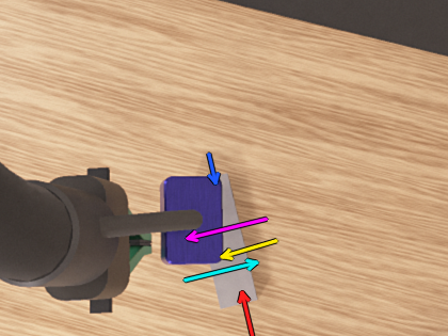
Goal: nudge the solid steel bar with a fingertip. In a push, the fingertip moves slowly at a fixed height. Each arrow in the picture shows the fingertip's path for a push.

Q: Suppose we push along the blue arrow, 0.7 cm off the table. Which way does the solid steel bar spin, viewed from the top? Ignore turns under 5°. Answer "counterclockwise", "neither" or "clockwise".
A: neither
